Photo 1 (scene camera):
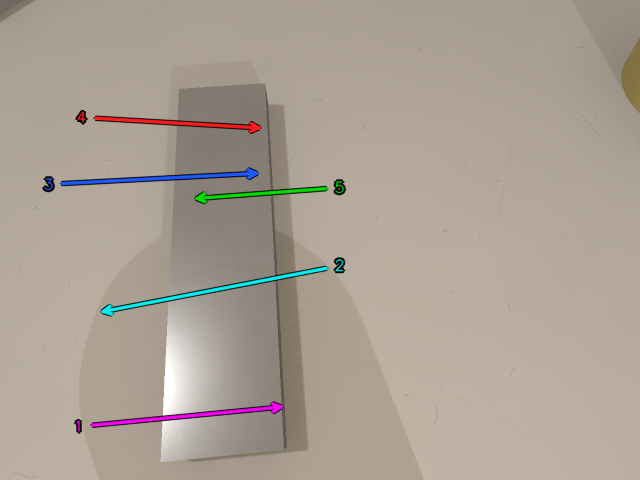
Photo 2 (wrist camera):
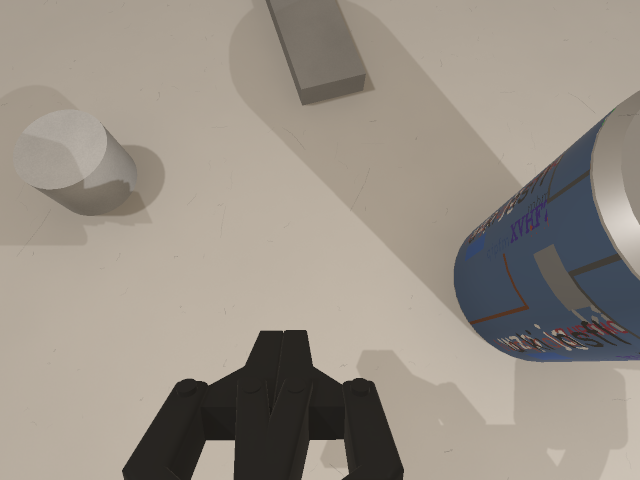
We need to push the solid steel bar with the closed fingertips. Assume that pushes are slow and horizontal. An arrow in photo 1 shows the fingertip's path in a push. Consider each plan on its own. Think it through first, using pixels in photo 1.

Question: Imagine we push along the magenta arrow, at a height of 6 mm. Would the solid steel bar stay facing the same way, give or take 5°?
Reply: Center of mass: (226, 244)
Path: (92, 425) to (280, 407)
Looking along the push, its line passes 62 mm right of the center of mass.
Pushing on the right turns it counterclockwise.
Answer: No.

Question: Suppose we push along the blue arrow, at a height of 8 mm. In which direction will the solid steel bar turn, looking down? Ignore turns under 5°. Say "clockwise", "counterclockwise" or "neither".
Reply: Center of mass: (226, 244)
Path: (62, 183) to (256, 173)
Looking along the push, its line passes 32 mm left of the center of mass.
Pushing on the left turns it clockwise.
Answer: clockwise

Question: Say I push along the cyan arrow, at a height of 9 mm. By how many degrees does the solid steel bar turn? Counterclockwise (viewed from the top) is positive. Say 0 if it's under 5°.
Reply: Center of mass: (226, 244)
Path: (325, 268) to (103, 311)
Looking along the push, its line passes 18 mm left of the center of mass.
Pushing on the left turns it clockwise.
Answer: -51

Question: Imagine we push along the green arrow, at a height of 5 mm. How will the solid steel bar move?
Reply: Center of mass: (226, 244)
Path: (325, 188) to (196, 198)
Looking along the push, its line passes 24 mm right of the center of mass.
Pushing on the right turns it counterclockwise.
Answer: It slides, and turns counterclockwise by about 40° (seen from above).
